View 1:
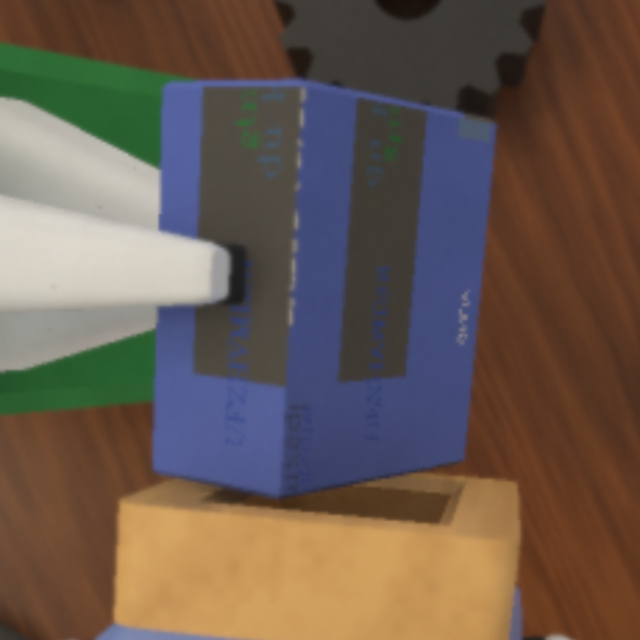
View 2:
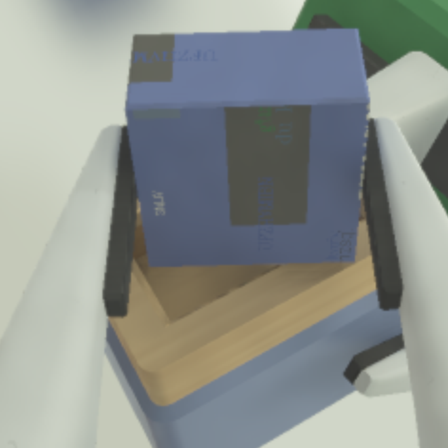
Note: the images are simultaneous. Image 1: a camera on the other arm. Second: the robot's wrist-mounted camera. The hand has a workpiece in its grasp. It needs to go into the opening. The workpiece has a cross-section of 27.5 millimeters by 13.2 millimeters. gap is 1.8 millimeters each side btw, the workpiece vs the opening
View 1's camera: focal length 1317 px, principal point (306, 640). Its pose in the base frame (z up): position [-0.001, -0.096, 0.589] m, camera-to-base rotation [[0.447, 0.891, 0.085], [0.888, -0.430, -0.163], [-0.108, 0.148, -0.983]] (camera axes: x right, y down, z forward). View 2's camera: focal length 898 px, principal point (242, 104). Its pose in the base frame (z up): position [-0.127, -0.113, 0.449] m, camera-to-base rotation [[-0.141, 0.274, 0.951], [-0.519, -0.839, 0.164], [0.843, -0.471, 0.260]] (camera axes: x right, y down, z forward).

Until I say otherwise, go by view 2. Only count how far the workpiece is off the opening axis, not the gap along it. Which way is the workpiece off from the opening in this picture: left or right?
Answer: right

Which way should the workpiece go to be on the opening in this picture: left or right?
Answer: left

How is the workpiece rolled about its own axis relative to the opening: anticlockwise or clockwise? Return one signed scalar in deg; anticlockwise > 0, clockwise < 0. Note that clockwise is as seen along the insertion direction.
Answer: -28

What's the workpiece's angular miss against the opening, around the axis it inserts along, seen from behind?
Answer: 28 degrees clockwise

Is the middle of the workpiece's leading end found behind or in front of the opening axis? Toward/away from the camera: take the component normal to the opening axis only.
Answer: in front

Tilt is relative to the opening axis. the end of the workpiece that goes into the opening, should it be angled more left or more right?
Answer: right
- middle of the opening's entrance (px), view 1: (348, 490)
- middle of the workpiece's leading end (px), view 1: (317, 469)
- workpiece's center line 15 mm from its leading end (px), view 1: (328, 291)
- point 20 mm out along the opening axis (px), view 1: (369, 251)
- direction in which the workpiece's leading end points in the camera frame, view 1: [-0.06, 0.95, 0.30]
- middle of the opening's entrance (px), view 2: (240, 221)
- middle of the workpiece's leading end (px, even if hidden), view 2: (250, 227)
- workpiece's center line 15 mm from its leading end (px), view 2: (248, 152)
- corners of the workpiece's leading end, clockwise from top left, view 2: (157, 196), (342, 191), (351, 261), (153, 266)
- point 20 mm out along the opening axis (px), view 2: (225, 124)
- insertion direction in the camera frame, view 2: [0.09, 0.70, 0.70]
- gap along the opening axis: 2 mm
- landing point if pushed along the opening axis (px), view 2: (251, 234)
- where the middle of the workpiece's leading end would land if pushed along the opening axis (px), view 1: (315, 487)
